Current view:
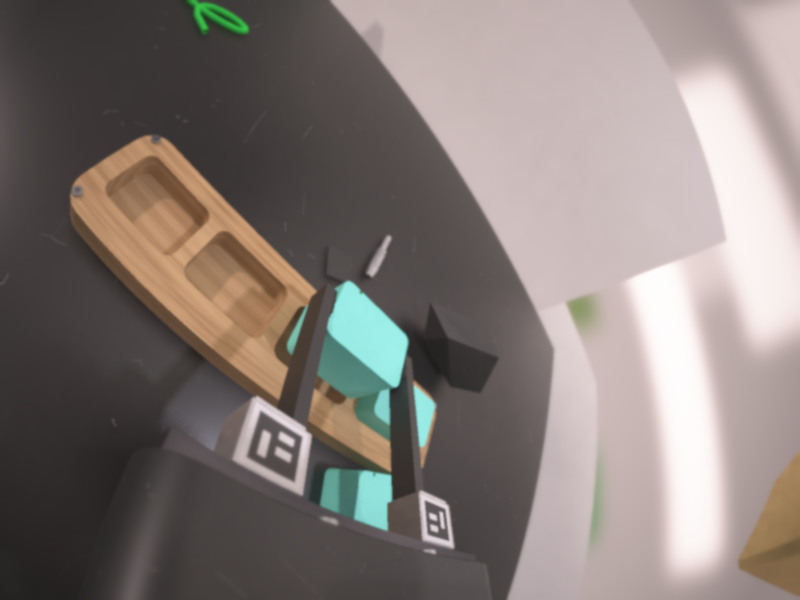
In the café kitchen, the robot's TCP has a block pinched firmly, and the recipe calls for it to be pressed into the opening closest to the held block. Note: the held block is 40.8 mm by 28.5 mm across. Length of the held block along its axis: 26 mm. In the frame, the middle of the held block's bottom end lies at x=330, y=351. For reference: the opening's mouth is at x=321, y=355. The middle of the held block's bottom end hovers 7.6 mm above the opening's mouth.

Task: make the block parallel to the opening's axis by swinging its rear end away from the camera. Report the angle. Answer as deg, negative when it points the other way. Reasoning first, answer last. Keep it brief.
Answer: Leading end at x=330, y=351
20 mm back along its center line: x=361, y=338
If it were straight, that would be at x=360, y=341
The difference has a component of 2.8 px farther from the camera
At about 1.74 px/mm, that's 2.8 / 1.74 = 1.6 mm
Its rear end leans asin(1.6 / 20) = 5° that way, so its leading end points closer to the camera
=> -5
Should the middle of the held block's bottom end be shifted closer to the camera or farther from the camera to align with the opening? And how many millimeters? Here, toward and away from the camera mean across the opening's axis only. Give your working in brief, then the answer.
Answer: Leading end at x=330, y=351, opening at x=321, y=355
Gap along the axis ≈ 7.6 mm
Pushed straight in, it lands at x=320, y=355
Its miss has a component of 0.4 px closer to the camera
Scale that way ≈ 1.7 px/mm
Offset = 0.4 / 1.7 = 0.2 mm
=> farther, 0.2 mm
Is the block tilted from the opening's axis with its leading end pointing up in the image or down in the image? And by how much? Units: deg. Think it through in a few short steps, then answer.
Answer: Leading end at x=330, y=351
20 mm back along its center line: x=361, y=338
If it were straight, that would be at x=360, y=341
The difference has a component of 2.3 px up in the image
At about 2.46 px/mm, that's 2.3 / 2.46 = 0.9 mm
Its rear end leans asin(0.9 / 20) = 3° that way, so its leading end points down in the image
=> down, 3°
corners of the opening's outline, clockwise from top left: x=301, y=301, x=363, y=356, x=342, y=408, x=270, y=353
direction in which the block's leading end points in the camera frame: [-0.76, 0.36, 0.54]
